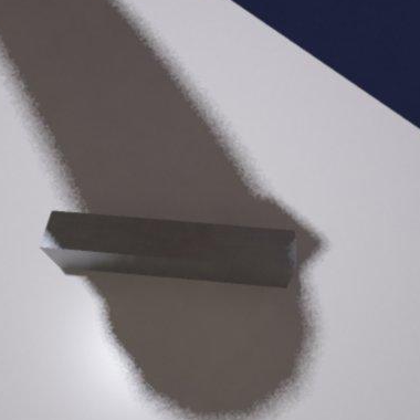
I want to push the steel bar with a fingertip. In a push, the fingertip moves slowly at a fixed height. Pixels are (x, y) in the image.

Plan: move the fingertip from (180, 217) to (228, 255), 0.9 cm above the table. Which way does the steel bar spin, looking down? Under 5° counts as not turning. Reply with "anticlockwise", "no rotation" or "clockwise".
clockwise
